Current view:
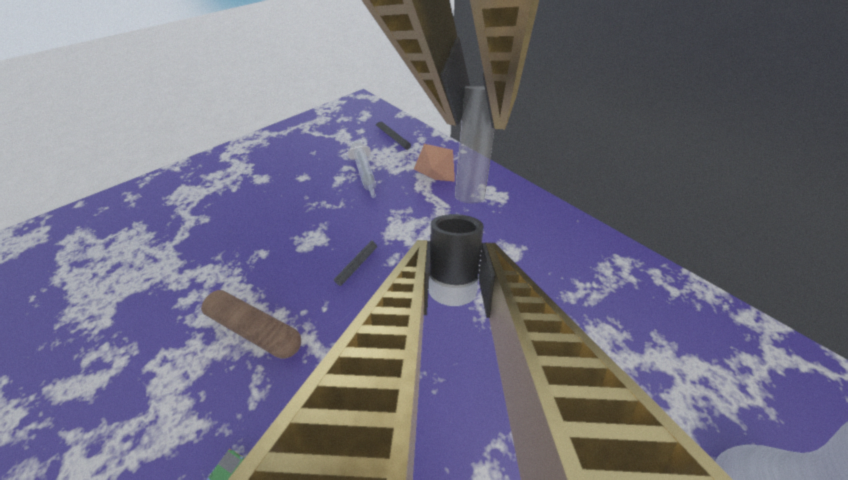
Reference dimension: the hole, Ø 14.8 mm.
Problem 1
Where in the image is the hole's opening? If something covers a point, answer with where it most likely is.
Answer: [457, 224]
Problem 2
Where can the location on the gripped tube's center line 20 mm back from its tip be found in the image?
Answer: [474, 153]
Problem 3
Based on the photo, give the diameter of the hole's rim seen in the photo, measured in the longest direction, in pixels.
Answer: 39
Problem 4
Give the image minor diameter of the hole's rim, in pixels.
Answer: 16
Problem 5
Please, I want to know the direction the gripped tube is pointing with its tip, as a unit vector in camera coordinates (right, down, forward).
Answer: [-0.04, 0.87, 0.49]
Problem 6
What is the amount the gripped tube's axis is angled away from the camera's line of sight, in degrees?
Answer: 68
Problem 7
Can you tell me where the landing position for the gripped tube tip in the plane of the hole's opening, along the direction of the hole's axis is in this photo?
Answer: [469, 202]
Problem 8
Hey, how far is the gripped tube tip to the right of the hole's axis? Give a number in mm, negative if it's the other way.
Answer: 4
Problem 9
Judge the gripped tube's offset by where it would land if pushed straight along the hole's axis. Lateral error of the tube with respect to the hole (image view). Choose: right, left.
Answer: Right
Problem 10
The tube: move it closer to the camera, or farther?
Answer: Closer
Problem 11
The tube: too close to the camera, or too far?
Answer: Too far
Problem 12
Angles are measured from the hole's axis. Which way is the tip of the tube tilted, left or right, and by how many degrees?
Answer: Left, 2 degrees
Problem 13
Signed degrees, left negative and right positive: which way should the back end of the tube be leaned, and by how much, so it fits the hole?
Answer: -2°
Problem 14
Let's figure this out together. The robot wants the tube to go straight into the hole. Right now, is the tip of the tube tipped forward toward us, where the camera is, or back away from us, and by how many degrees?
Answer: Back away from us, 3 degrees.
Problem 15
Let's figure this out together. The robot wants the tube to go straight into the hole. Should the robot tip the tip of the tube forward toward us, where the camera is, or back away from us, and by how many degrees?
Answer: Forward toward us, 3 degrees.
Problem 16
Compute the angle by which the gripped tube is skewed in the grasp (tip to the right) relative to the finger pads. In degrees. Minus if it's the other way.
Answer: -2
